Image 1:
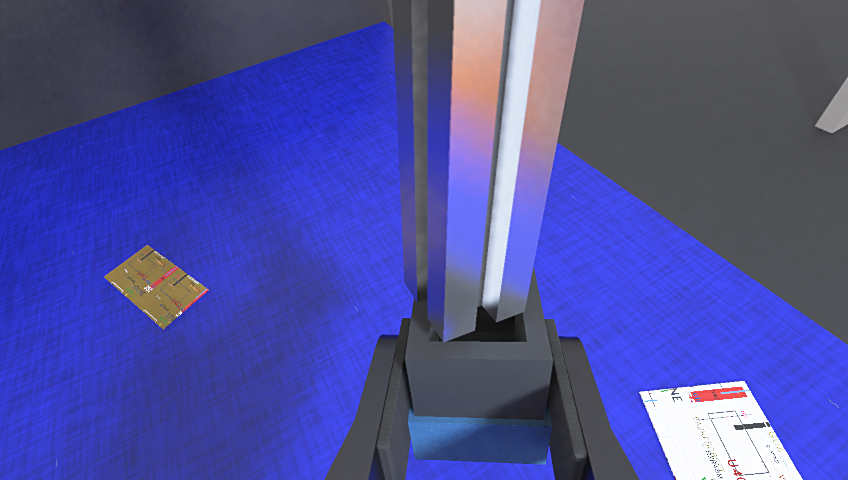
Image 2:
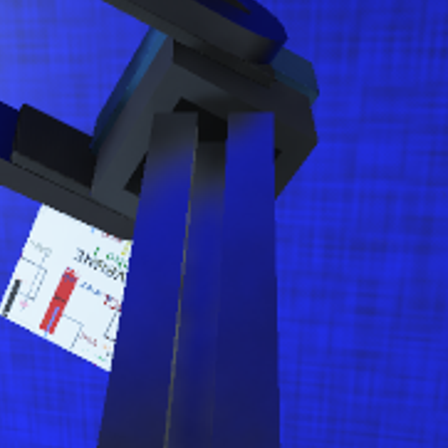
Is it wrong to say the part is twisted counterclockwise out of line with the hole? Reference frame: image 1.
No
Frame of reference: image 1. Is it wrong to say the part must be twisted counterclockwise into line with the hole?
Yes
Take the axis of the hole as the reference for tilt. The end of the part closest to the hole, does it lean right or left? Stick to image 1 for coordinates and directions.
It leans left.
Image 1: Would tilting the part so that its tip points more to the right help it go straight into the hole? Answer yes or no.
yes
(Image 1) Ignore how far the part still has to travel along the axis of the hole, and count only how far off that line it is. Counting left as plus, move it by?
-3.2 mm
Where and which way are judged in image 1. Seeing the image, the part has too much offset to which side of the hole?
The left
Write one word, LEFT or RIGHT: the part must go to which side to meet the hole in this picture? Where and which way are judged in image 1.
RIGHT
